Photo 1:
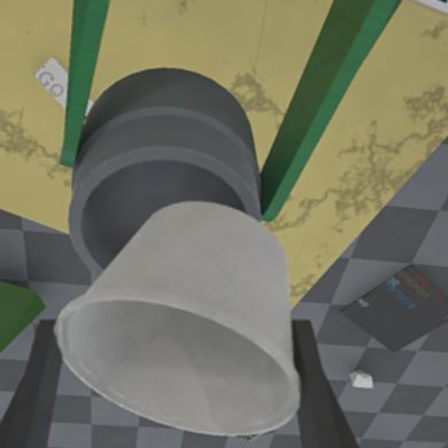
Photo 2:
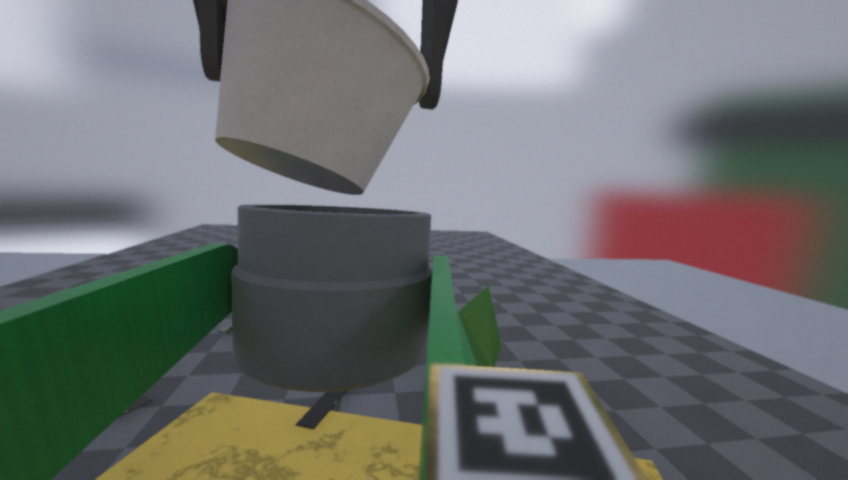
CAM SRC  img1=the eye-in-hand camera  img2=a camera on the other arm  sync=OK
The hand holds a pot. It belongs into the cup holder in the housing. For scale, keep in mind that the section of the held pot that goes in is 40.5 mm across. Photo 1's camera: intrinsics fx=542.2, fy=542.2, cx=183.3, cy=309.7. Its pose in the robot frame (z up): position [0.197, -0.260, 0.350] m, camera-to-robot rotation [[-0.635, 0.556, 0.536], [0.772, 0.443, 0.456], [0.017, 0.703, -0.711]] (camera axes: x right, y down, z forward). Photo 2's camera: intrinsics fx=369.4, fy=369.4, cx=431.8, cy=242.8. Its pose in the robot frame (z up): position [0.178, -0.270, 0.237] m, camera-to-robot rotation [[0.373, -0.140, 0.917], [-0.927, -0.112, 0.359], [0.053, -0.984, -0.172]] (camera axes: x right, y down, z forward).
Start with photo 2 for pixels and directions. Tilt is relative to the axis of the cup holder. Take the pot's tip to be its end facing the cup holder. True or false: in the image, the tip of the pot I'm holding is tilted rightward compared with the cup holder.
False
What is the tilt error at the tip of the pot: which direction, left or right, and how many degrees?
Left, 16°
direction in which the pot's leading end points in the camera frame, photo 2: [-0.28, 0.96, -0.09]
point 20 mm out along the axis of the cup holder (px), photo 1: (163, 283)
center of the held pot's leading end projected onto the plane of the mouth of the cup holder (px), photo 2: (293, 207)
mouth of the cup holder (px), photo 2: (340, 209)
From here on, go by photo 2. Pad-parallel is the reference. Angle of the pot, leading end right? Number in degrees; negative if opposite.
-16
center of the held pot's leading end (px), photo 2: (294, 170)
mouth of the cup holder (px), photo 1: (165, 233)
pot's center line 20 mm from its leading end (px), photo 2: (315, 104)
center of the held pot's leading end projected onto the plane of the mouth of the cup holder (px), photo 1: (211, 233)
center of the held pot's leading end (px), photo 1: (212, 259)
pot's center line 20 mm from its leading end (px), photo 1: (192, 318)
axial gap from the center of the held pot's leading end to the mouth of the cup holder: 10.5 mm
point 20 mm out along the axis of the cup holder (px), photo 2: (342, 140)
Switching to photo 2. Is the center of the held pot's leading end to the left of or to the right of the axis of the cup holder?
left
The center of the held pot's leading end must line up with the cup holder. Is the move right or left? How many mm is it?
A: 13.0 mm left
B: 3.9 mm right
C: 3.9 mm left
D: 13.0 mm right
D
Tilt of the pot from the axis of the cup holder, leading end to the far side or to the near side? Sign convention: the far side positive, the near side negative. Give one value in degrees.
-7
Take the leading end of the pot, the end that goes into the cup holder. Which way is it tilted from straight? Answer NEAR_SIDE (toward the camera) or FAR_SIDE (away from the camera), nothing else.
NEAR_SIDE
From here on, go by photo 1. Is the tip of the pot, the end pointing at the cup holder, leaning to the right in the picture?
Yes
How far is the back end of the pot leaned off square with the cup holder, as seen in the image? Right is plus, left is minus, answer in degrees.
-16°
